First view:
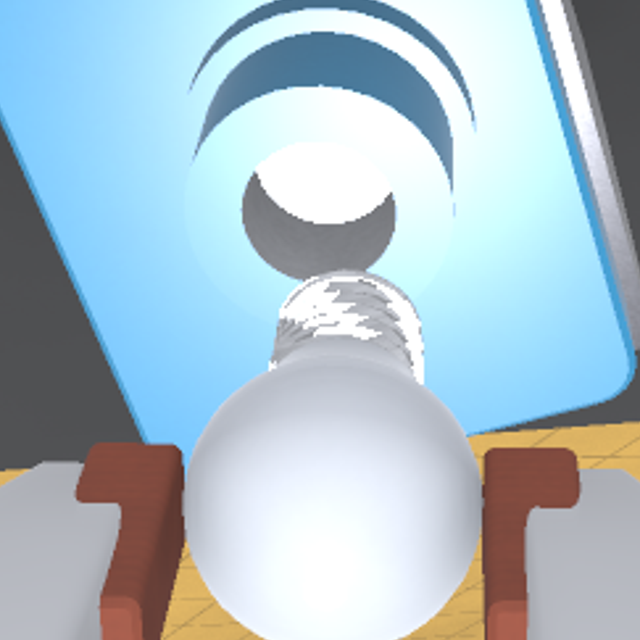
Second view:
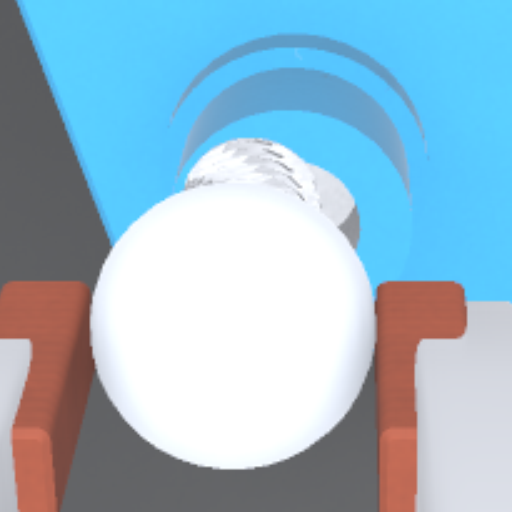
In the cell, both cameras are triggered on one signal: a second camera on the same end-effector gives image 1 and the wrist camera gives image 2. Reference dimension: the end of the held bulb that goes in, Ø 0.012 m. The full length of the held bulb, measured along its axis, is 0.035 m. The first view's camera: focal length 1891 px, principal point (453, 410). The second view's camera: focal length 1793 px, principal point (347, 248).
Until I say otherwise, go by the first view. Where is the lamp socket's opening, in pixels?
(319, 214)
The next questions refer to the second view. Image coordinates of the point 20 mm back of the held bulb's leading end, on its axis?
(237, 296)
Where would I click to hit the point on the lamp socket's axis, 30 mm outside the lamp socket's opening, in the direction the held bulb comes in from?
(277, 375)
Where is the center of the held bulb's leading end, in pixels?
(251, 200)
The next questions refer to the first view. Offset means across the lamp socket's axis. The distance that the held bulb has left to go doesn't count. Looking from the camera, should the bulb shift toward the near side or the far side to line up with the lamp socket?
Near side
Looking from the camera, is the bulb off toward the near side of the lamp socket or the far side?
Far side
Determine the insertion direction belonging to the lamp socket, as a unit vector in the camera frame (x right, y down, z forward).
[0.00, -0.51, 0.86]
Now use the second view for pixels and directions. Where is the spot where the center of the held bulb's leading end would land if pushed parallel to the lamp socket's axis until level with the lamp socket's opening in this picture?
(257, 163)
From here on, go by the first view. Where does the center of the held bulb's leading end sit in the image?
(350, 332)
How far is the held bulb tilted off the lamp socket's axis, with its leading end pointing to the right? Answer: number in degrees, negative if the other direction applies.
0
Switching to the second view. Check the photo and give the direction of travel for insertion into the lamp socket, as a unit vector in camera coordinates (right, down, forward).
[0.00, -0.38, 0.92]
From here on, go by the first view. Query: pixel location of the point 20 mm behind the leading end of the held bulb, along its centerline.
(337, 465)
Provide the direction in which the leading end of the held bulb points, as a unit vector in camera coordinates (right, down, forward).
[0.00, -0.51, 0.86]
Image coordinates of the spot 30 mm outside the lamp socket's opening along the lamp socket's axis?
(293, 395)
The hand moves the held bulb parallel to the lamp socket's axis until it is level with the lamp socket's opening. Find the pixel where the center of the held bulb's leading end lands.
(355, 280)
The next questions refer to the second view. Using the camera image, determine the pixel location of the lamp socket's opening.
(290, 227)
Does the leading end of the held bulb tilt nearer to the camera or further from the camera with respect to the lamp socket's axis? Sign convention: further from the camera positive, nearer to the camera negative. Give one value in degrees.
0
